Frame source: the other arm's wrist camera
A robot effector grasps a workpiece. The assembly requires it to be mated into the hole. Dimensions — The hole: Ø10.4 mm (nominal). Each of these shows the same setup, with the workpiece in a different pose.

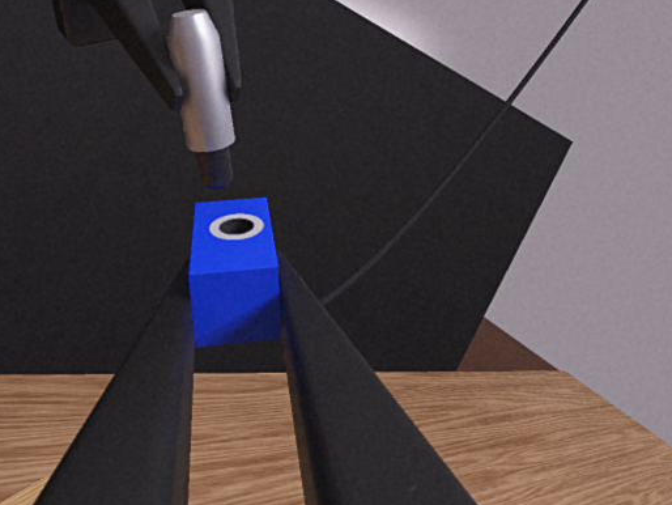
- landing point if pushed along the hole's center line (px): (219, 207)

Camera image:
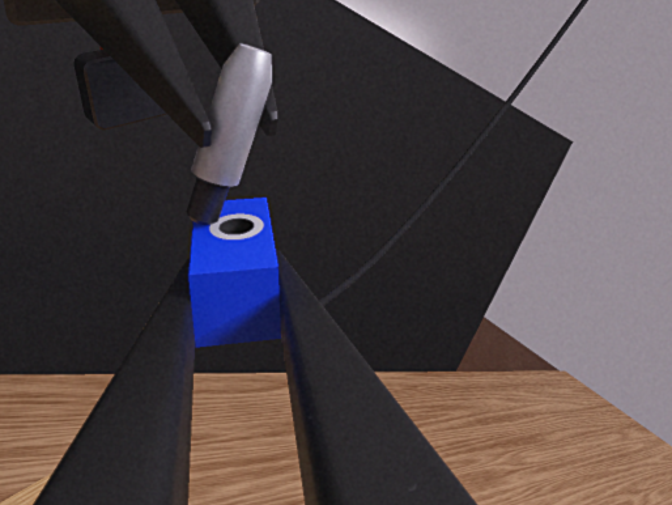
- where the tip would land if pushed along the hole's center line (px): (201, 224)

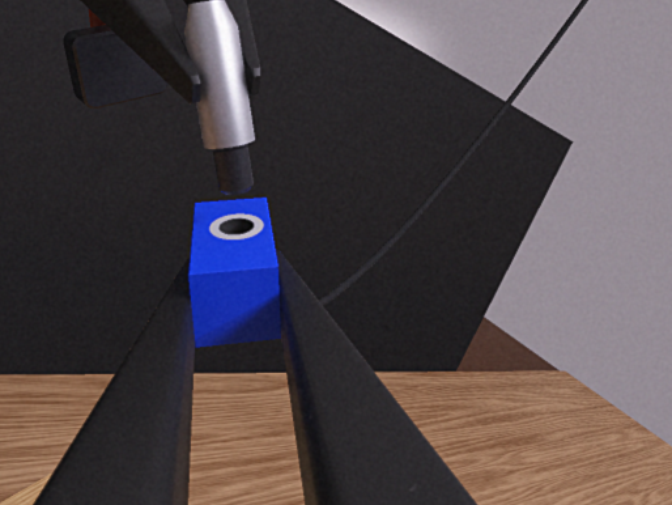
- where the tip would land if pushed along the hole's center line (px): (239, 229)

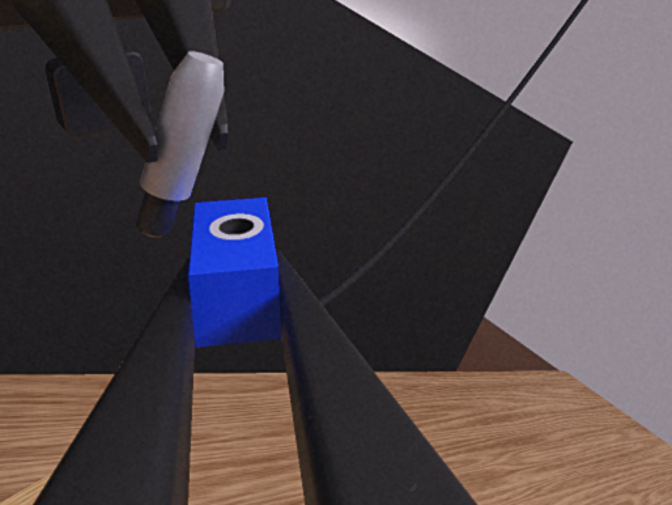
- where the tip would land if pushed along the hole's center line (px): (152, 235)

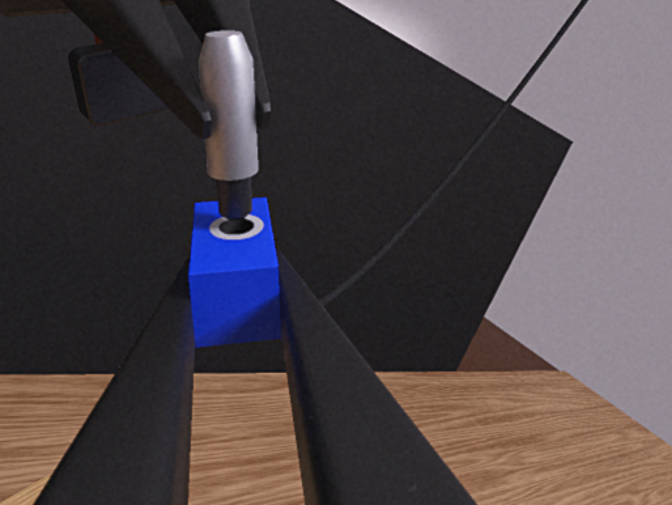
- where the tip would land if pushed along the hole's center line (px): (236, 226)

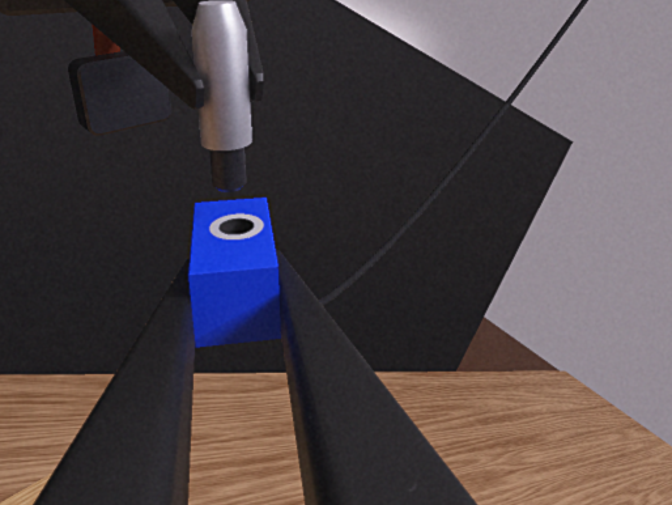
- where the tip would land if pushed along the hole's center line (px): (232, 222)

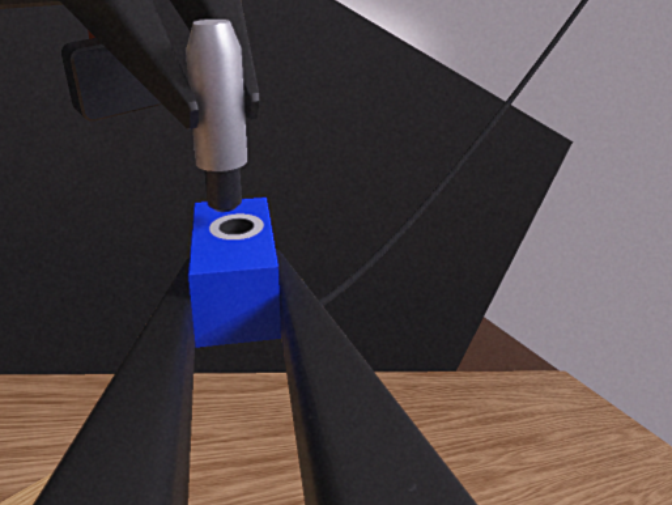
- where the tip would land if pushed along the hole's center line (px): (226, 228)
